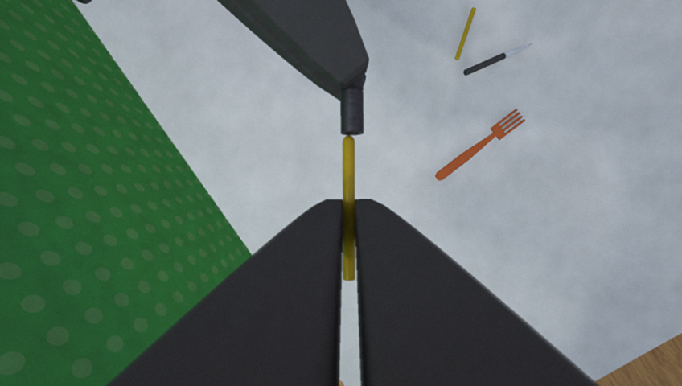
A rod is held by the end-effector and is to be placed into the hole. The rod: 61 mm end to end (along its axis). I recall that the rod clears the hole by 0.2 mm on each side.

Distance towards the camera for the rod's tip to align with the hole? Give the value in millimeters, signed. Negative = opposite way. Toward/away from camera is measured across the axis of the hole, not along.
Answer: 4.1
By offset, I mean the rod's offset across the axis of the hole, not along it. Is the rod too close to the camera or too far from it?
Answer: Too far
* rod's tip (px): (348, 135)
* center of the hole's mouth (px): (352, 133)
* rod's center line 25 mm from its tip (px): (348, 194)
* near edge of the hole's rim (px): (352, 131)
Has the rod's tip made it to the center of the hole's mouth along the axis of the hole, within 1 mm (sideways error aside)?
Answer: yes
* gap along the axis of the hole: 0.2 mm
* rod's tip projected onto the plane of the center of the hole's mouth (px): (348, 135)
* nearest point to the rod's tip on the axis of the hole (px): (352, 133)
